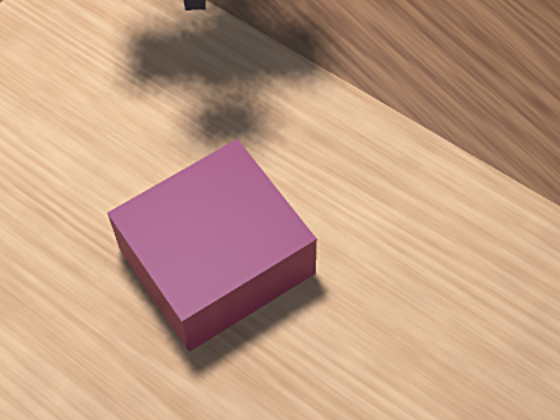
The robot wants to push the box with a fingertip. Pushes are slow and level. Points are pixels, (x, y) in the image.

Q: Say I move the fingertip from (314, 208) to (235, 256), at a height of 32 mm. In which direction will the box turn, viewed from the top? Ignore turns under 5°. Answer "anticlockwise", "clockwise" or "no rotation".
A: clockwise
